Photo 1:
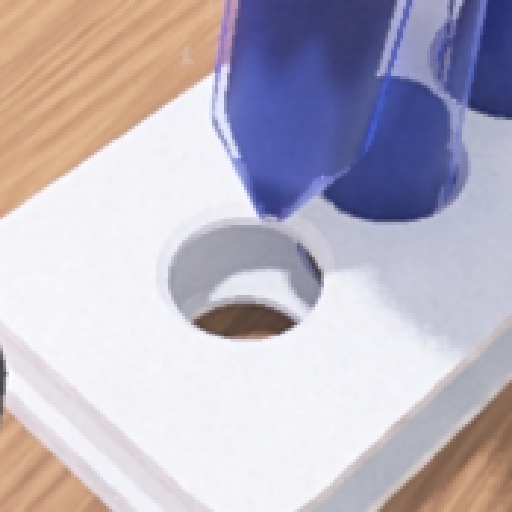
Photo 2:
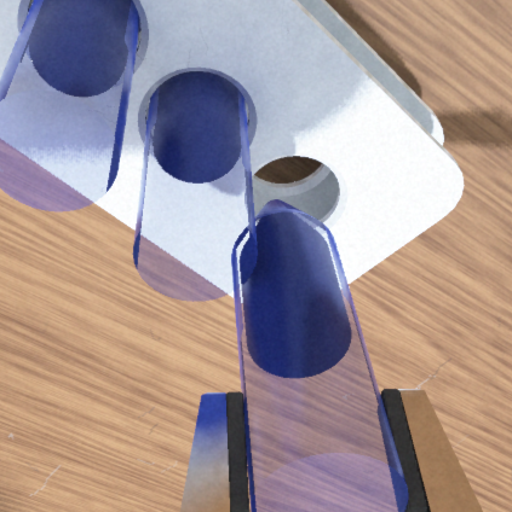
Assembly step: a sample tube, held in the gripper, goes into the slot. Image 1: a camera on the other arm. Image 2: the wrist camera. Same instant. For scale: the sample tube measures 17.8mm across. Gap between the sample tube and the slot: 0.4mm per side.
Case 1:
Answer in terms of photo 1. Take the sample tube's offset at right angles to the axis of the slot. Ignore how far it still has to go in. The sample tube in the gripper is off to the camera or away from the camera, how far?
Away from the camera, 4 mm.

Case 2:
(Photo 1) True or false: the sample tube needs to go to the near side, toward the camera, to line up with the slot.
True

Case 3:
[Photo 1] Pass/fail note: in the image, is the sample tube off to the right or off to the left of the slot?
Off to the right

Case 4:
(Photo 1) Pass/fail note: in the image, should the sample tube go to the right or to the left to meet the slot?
To the left

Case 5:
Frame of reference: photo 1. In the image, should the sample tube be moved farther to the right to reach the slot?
No

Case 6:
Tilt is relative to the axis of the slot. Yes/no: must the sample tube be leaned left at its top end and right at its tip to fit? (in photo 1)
yes
